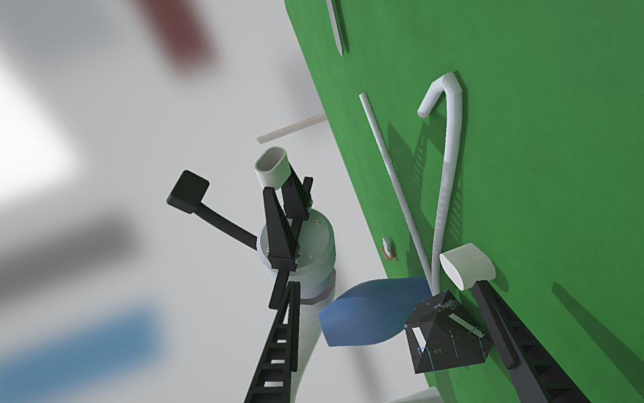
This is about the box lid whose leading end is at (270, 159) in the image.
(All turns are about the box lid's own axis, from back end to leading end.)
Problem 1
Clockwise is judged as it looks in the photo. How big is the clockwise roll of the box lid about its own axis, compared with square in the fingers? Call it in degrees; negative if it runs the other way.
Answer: 19
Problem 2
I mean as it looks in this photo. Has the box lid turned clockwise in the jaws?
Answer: yes
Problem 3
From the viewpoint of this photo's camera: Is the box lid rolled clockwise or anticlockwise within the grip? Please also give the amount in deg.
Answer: clockwise, 19 degrees
